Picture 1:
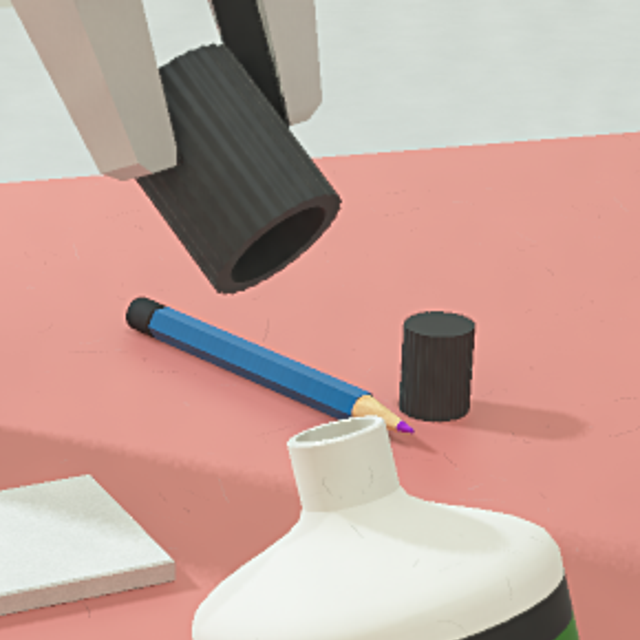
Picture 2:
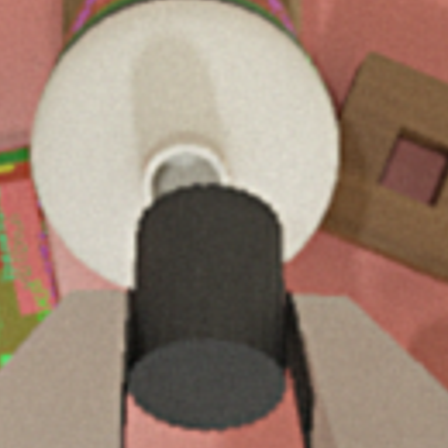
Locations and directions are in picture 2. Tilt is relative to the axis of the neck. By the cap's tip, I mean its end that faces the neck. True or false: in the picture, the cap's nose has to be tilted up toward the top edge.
False

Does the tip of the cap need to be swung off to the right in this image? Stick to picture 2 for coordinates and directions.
No.

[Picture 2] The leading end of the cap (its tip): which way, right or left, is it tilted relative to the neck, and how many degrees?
Right, 1.8°

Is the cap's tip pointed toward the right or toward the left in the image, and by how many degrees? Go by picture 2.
Toward the right, 1.8°

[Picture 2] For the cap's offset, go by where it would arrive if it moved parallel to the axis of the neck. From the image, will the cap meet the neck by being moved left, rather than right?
Yes

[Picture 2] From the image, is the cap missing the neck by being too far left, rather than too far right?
No

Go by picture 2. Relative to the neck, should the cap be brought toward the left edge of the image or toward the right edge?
It should be brought toward the left edge.
